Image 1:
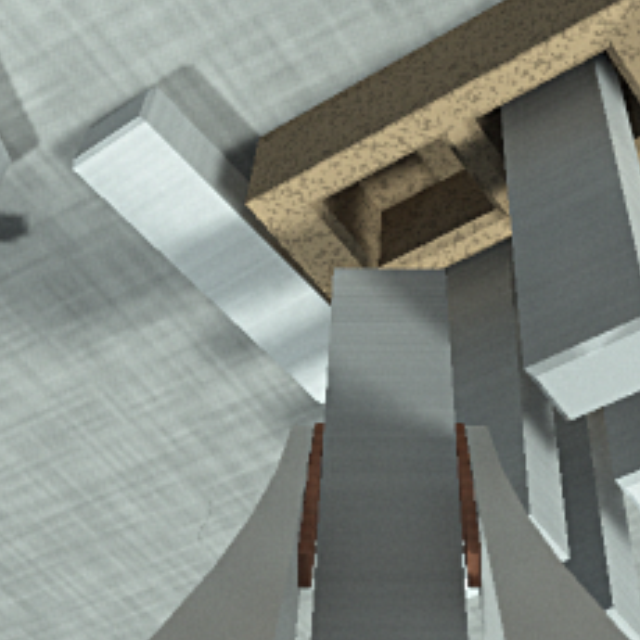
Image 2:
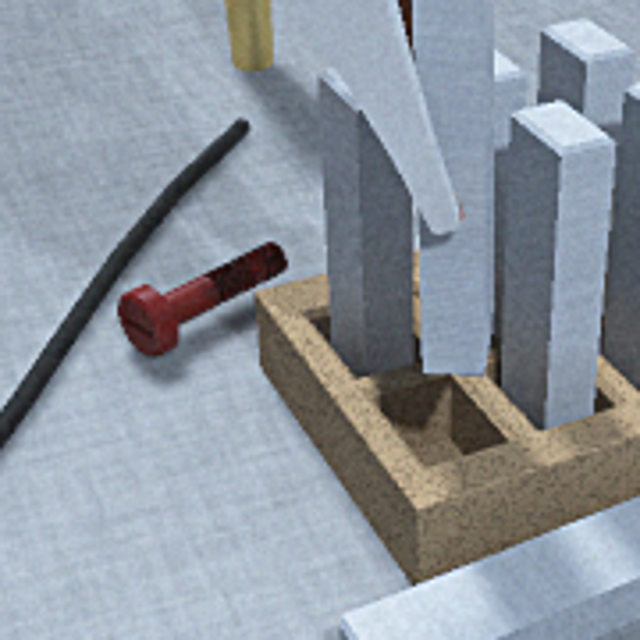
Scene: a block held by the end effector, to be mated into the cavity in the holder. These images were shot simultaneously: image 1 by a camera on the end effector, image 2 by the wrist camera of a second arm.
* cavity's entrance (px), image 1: (408, 210)
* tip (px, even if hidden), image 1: (389, 291)
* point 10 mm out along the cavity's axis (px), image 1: (407, 248)
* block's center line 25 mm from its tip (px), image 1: (389, 409)
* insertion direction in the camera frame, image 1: [0.03, -0.54, 0.84]
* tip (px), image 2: (458, 351)
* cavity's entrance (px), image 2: (438, 413)
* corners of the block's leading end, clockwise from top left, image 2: (439, 327), (487, 330), (479, 377), (429, 374)
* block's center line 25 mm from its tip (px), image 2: (457, 225)
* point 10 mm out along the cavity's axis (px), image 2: (439, 368)
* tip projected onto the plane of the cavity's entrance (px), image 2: (457, 423)
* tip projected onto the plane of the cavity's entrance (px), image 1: (392, 228)
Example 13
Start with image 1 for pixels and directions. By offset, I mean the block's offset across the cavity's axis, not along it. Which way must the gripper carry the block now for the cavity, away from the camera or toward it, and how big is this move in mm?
Toward the camera, 3.8 mm.
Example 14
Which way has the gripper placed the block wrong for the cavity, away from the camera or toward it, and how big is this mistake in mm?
Away from the camera, 3.8 mm.
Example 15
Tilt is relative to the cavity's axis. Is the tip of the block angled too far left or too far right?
Too far left
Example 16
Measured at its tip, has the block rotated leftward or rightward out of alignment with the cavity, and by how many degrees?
Leftward, 2°
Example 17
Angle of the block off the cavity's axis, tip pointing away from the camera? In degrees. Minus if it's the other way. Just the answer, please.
1
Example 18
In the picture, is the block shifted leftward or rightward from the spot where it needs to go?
It's shifted leftward.
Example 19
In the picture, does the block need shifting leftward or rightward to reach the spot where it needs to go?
It needs shifting rightward.
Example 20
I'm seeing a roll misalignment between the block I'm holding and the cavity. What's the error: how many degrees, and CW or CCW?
34° CW
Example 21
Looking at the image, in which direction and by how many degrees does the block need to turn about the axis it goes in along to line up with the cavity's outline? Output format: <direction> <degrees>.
counterclockwise 34
